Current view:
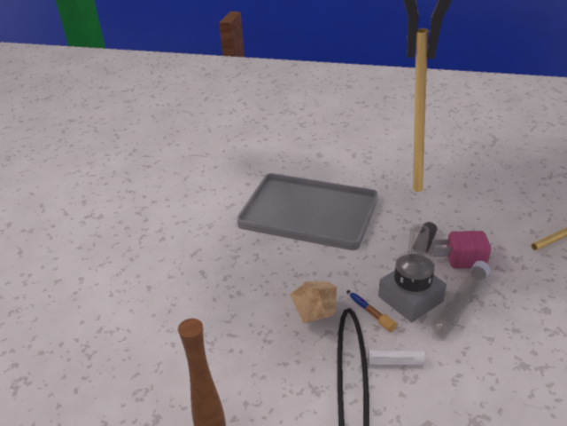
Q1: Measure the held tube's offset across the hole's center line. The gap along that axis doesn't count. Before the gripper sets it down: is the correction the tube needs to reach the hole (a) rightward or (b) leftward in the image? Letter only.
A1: a
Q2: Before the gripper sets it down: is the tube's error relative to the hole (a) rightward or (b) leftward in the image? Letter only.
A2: b
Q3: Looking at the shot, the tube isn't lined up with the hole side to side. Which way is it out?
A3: Left
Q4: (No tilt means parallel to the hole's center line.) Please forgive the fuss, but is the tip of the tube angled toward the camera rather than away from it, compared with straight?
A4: No
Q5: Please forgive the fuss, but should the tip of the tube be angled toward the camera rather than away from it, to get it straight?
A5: Yes
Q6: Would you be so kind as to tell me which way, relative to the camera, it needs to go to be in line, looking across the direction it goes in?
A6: Toward the camera
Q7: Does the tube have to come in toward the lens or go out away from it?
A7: in
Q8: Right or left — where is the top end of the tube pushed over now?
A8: It is pushed over to the left.
